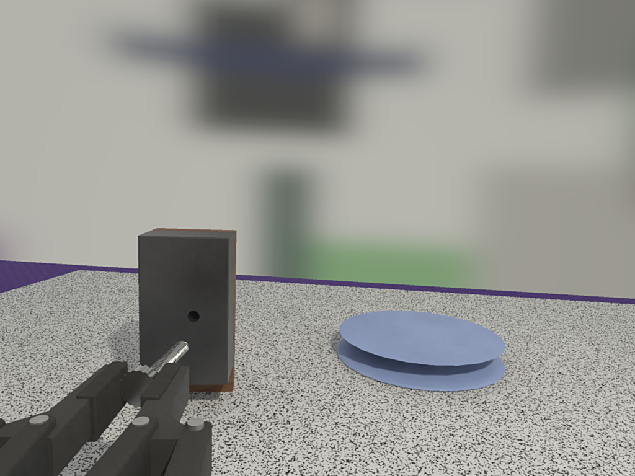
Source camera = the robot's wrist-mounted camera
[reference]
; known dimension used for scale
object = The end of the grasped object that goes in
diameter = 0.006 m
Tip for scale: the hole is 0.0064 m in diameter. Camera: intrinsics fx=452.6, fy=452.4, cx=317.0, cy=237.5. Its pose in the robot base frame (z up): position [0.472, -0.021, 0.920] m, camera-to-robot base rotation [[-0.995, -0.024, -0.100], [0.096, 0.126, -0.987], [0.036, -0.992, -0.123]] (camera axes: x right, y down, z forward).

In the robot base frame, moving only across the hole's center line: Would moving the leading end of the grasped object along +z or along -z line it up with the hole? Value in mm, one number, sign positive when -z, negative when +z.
0
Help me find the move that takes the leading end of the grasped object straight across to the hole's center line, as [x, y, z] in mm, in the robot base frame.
[3.6, -0.1, 0.5]
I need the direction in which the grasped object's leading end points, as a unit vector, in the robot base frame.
[-0.20, -0.98, 0.02]
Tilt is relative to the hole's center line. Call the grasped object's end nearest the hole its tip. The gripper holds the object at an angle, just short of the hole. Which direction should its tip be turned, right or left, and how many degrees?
Left, 10 degrees
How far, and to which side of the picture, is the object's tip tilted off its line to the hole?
10° to the right
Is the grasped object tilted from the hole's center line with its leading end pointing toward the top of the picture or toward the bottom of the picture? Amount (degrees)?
Up, 1°
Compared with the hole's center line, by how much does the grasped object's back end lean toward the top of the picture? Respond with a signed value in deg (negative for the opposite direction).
-1
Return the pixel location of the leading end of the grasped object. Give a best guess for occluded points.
(182, 346)
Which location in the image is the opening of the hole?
(193, 316)
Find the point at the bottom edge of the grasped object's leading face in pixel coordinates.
(182, 353)
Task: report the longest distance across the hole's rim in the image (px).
12 px
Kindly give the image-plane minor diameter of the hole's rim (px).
11 px
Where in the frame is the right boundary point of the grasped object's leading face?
(188, 347)
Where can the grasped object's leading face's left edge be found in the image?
(176, 346)
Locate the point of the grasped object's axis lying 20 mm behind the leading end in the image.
(162, 365)
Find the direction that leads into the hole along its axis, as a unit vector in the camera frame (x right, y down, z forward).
[-0.07, -0.13, 0.99]
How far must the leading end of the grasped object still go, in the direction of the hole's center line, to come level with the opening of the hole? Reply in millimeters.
44 mm
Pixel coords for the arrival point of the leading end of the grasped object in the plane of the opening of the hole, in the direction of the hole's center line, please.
(200, 317)
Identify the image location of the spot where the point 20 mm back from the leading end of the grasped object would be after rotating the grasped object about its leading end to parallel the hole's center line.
(171, 364)
